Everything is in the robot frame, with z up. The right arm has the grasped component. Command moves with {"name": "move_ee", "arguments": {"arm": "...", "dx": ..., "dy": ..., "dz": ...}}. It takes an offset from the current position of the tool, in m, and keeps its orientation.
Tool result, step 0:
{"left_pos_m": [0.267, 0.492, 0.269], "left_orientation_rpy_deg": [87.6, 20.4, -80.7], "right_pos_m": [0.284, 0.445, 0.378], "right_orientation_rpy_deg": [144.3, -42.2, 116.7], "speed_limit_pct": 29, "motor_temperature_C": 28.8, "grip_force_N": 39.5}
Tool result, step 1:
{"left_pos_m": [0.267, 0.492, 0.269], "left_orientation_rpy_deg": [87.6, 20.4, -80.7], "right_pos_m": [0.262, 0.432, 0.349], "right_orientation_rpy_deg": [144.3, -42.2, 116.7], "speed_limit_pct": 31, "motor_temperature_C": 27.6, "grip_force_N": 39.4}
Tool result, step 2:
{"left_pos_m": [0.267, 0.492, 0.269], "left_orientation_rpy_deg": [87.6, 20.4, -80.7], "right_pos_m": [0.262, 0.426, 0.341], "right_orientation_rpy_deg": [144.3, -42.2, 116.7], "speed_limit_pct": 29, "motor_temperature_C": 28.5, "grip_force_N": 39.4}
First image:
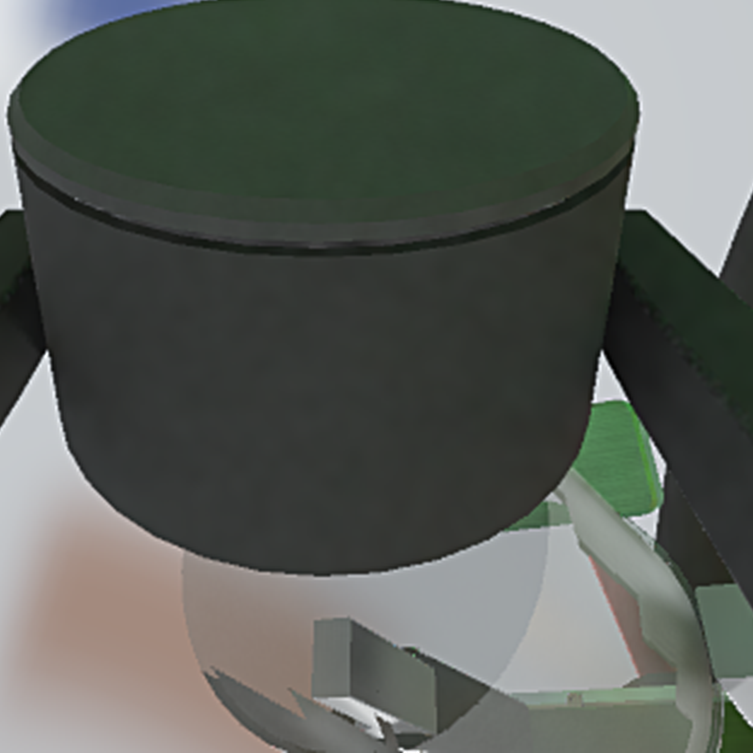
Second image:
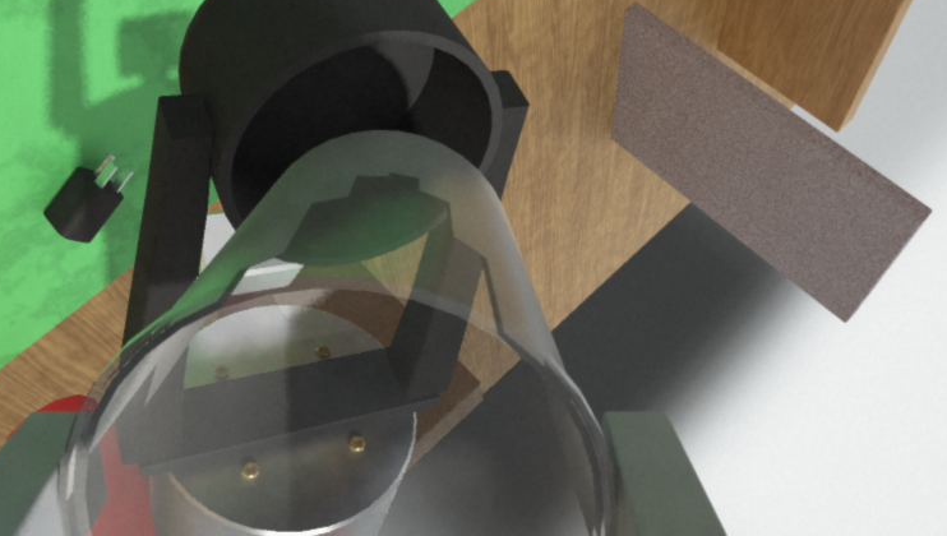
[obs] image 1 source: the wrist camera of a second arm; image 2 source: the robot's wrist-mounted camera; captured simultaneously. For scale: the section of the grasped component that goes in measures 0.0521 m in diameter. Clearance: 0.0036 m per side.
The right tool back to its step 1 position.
{"name": "move_ee", "arguments": {"arm": "right", "dx": 0.000, "dy": 0.006, "dz": 0.008}}
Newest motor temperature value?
28.5 C
